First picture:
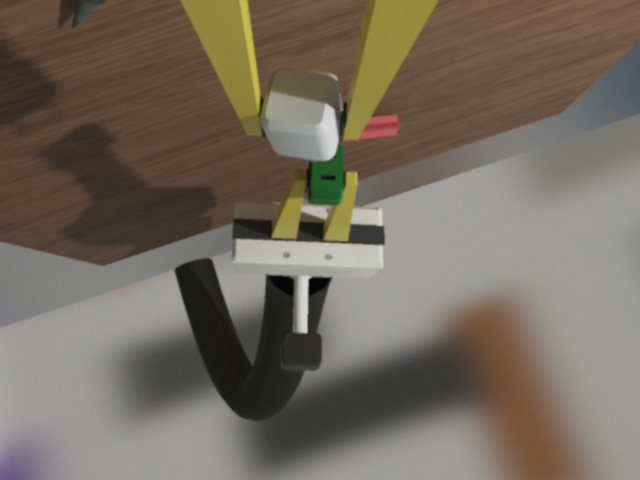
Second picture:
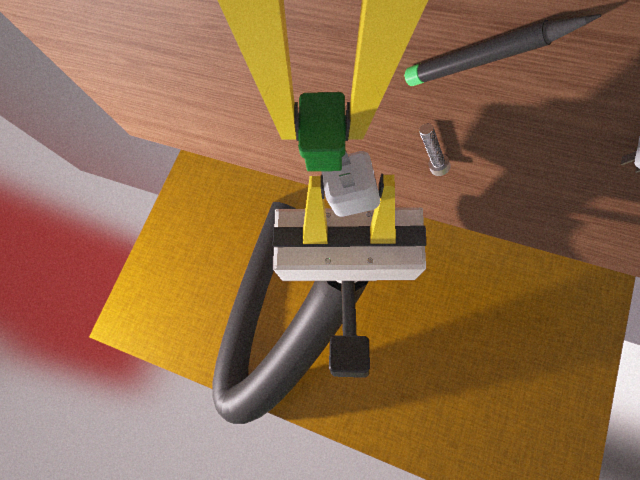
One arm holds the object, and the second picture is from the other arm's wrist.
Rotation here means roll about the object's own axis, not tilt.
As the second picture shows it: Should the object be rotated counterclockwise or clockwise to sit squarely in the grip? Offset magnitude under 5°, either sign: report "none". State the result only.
clockwise

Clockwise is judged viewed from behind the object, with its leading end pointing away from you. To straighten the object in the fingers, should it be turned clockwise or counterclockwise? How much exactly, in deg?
10° counterclockwise
